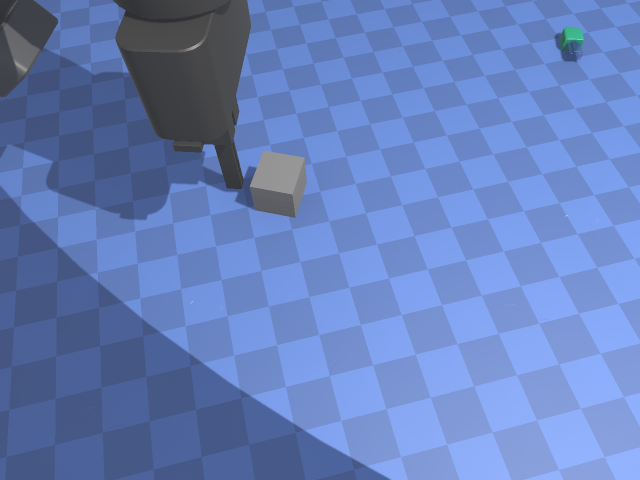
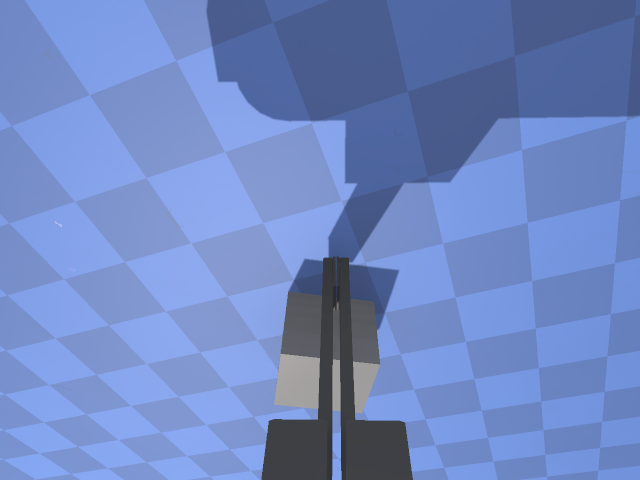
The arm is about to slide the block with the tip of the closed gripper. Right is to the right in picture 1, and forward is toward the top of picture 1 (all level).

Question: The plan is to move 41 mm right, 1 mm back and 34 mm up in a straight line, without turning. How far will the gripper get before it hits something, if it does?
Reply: About 19 mm
